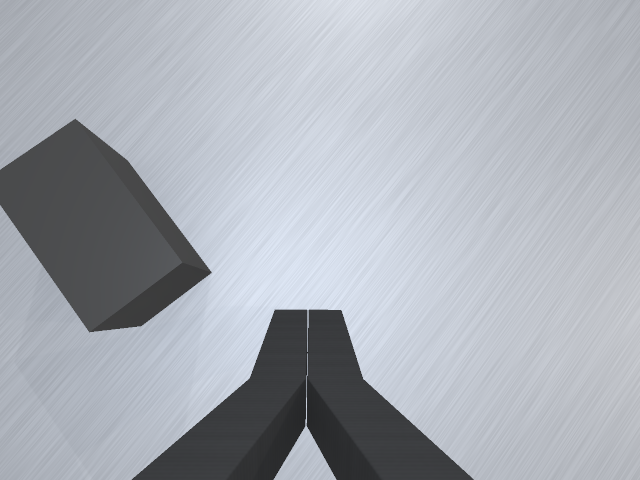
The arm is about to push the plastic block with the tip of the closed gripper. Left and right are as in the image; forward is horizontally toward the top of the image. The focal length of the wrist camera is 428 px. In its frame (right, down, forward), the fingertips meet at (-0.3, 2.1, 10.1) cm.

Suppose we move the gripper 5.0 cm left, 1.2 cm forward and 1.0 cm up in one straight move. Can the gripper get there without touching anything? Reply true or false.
false

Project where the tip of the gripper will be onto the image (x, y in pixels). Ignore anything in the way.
(76, 277)

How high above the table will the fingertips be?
1.9 cm
